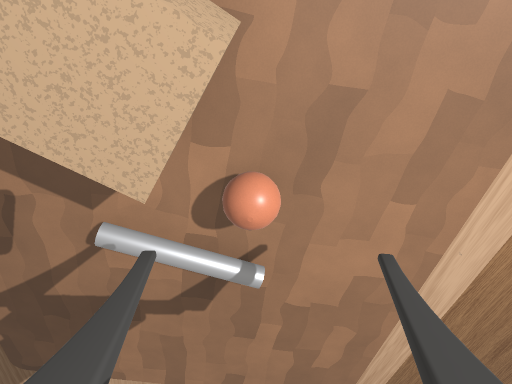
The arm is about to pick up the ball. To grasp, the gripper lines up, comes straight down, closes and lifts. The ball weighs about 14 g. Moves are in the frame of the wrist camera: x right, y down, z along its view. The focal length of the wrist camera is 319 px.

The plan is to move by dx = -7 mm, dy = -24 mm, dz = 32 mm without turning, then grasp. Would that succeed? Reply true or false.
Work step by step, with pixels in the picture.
Open fingertips: (161, 202) and (345, 203)
Their height above the table: 20 mm
Way in: clear.
The fingers overlap it by 15 mm from their tips.
Width at the pads: 33 mm
Once gripped, the pads press on it about 10° from head-on.
Weight: about 14 g
Center of mass: (251, 200), 1 mm horizontally from the middle of where it's gripped
The pads can hold that.
Answer: true

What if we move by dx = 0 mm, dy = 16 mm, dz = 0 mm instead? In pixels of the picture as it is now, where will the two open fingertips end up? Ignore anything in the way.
(156, 285) and (378, 289)

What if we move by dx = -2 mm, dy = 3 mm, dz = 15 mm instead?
(160, 253) and (362, 256)

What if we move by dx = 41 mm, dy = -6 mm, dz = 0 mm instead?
(238, 241) and (462, 244)

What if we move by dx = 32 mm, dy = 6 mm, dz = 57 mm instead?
(229, 246) and (393, 249)

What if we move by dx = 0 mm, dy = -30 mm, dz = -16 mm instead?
(145, 192) and (391, 195)

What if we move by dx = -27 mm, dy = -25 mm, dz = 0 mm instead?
(102, 203) and (323, 206)

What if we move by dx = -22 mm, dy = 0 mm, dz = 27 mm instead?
(133, 244) and (321, 247)
